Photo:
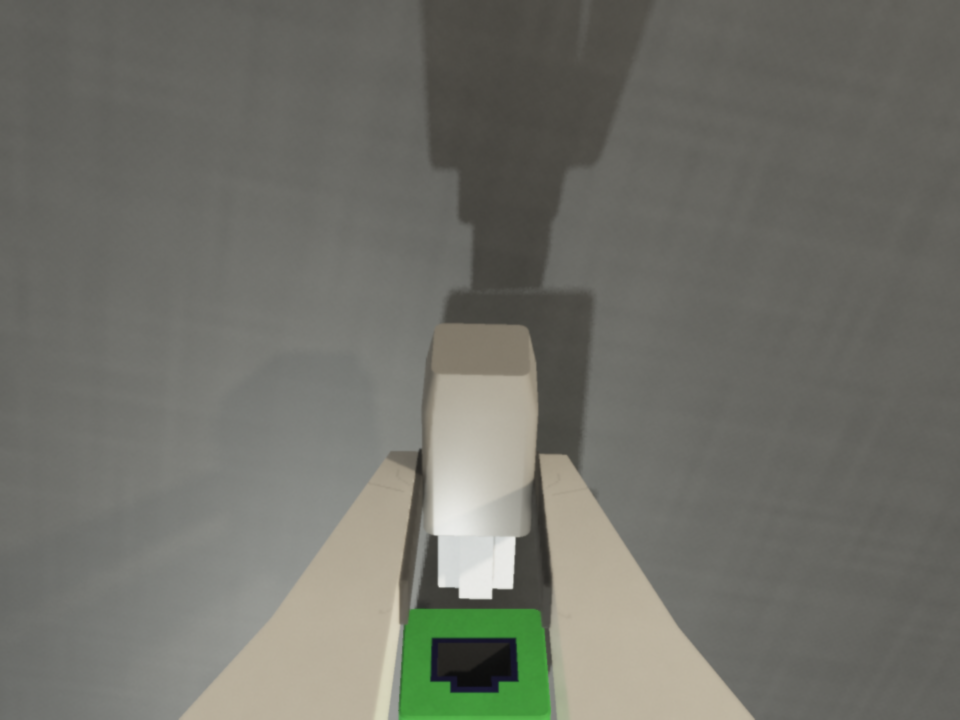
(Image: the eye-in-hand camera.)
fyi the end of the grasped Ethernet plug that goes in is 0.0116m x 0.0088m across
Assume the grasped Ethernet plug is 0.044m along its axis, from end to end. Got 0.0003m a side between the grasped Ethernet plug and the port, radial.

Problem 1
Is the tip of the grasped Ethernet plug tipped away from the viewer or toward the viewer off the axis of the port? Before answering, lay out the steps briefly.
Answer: If it were straight, the grasped Ethernet plug would be seen about 46° from end-on
It's seen about 43° from end-on
Its back end leans 46 - 43 = 3° toward the viewer, so its tip points away from the viewer
Answer: away
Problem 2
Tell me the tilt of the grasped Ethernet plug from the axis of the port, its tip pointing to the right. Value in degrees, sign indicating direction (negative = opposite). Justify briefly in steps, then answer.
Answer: Tip at [475, 573]
30 mm back along its center line: [479, 427]
If it were straight, that would be at [478, 421]
The difference has a component of 0.5 px to the right
At about 6.93 px/mm, that's 0.5 / 6.93 = 0.1 mm
Its back end leans asin(0.1 / 30) = 0° that way
Answer: 0
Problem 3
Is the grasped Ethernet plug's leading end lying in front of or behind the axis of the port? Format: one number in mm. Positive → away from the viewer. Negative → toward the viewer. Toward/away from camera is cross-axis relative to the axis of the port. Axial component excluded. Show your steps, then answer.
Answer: Tip at [475, 573], port at [474, 659]
Gap along the axis ≈ 18.5 mm
Pushed straight in, it lands at [474, 653]
Its miss has a component of 6.2 px away from the viewer
Scale that way ≈ 4.58 px/mm
Offset = 6.2 / 4.58 = 1.4 mm
Answer: 1.4
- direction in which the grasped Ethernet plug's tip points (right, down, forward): [-0.02, 0.81, 0.58]
